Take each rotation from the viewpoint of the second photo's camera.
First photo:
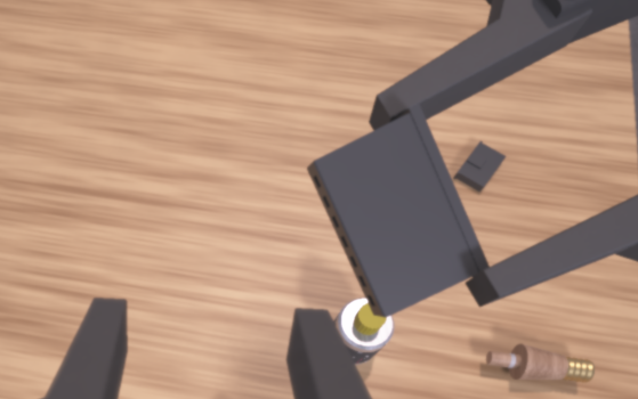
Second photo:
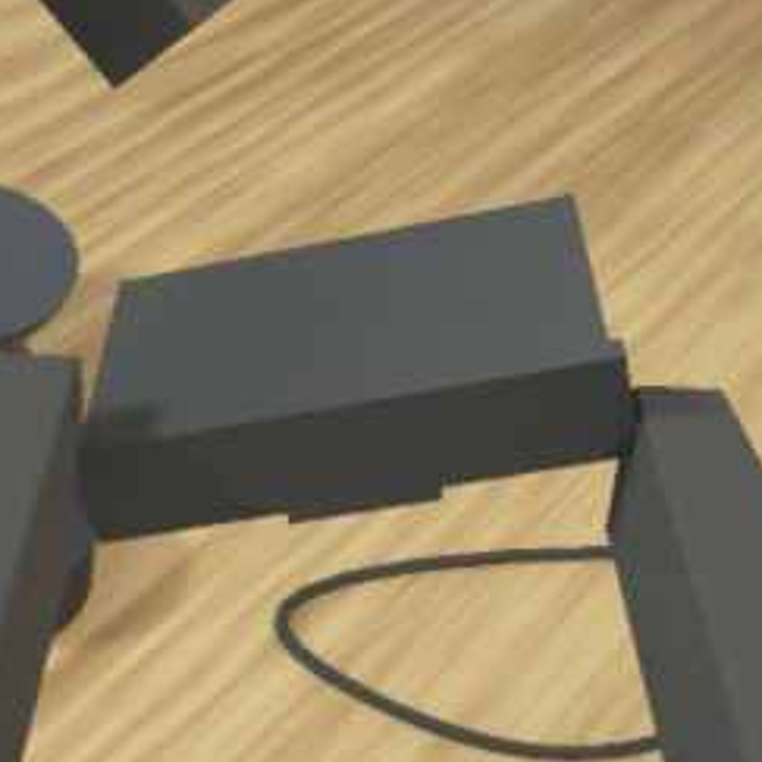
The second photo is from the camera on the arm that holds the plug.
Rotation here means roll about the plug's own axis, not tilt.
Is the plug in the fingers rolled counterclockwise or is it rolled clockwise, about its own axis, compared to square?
counterclockwise
